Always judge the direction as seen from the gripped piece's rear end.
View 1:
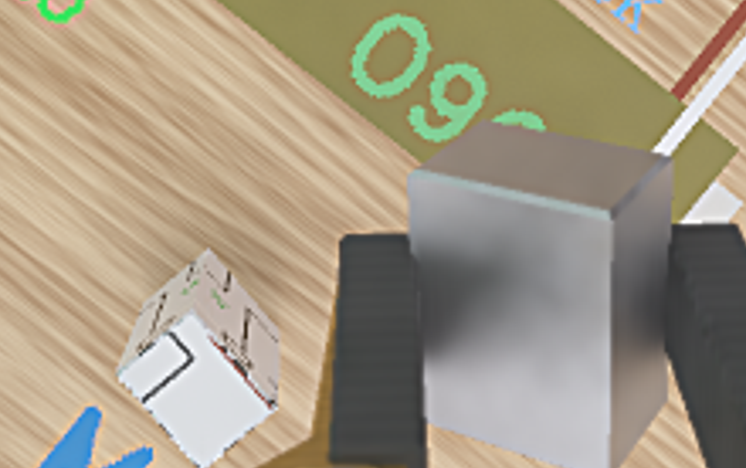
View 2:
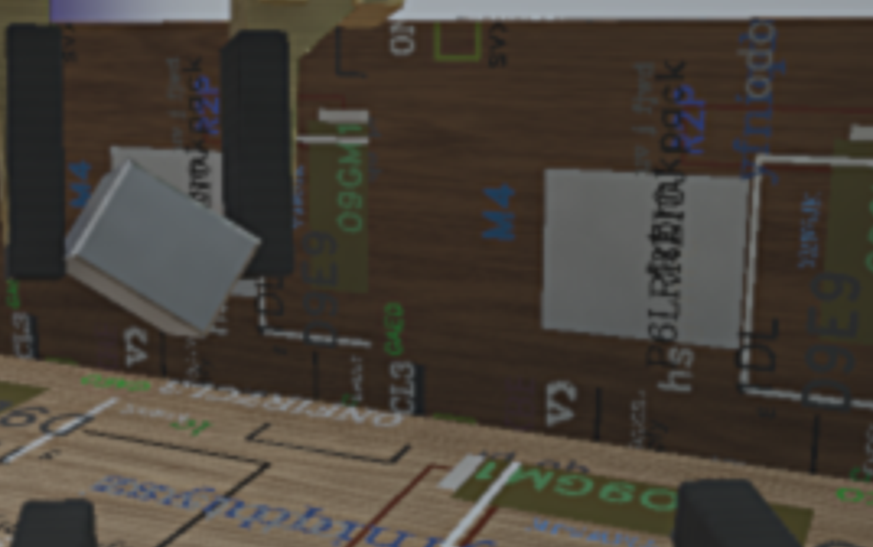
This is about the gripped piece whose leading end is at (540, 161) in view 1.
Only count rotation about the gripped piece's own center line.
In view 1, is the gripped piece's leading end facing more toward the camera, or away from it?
toward

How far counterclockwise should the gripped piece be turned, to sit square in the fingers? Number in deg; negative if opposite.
-32

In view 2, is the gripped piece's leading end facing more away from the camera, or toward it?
toward
